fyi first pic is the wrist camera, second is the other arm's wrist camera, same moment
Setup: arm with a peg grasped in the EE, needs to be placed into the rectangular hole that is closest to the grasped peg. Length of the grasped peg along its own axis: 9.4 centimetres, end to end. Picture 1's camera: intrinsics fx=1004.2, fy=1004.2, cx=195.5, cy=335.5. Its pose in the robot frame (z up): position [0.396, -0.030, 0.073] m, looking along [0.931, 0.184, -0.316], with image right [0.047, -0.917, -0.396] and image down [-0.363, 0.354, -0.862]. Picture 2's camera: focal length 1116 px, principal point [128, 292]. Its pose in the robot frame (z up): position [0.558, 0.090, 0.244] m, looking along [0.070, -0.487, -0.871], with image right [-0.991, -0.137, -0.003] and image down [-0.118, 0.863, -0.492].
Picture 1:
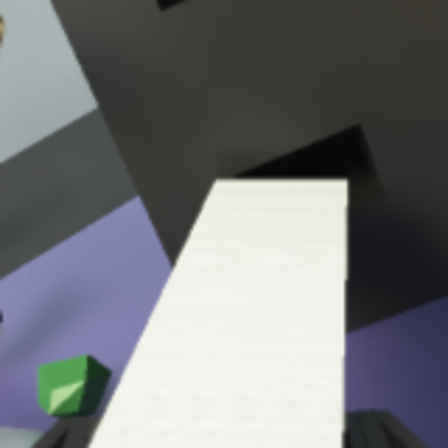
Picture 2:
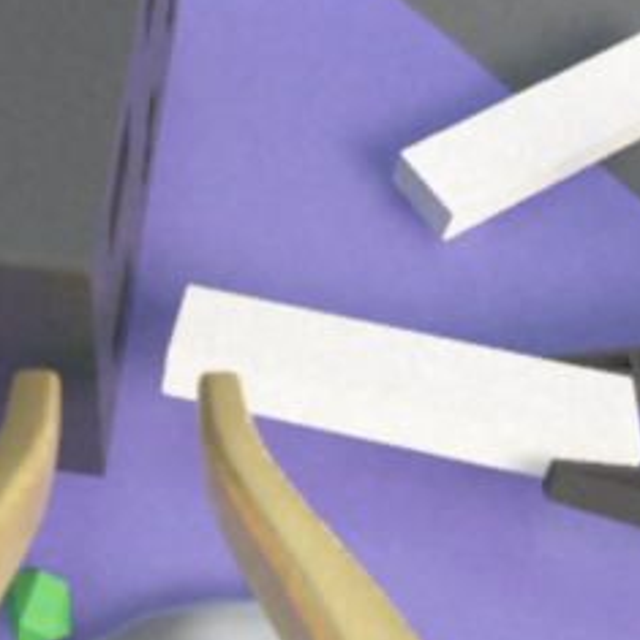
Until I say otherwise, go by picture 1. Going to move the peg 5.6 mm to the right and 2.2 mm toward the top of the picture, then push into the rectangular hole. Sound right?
Not yet. Tilt the peg's tail end 5° to the right and 2° toward the top of the picture, pivoting on its tip. Twist it 21° anticlockwise, as seen from its tail end. Then make that move, and push it straight in.
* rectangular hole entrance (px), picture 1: [310, 185]
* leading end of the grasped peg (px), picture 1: [281, 214]
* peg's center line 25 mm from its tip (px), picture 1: [270, 263]
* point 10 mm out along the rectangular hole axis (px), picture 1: [313, 198]
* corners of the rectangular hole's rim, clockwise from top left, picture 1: [233, 175], [359, 123], [386, 195], [262, 245]
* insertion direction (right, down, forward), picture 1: [0.05, -0.36, 0.93]
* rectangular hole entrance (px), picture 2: [121, 306]
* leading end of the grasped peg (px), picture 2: [176, 337]
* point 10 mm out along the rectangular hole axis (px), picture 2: [167, 312]
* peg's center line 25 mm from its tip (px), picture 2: [291, 362]
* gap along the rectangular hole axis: 12.7 mm
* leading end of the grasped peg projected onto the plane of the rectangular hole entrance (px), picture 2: [117, 330]
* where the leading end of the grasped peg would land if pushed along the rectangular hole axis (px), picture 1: [278, 197]
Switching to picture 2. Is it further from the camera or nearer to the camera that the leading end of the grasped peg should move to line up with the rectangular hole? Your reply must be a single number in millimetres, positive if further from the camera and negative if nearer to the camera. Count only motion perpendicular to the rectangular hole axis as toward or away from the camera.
+3.0
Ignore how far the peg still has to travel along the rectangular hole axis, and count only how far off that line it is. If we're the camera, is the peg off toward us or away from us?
toward us
